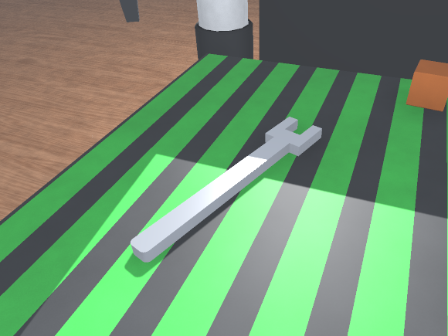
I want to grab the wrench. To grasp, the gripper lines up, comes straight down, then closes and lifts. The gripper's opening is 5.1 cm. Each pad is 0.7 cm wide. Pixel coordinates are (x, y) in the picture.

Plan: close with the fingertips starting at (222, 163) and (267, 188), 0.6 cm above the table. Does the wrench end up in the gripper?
Yes
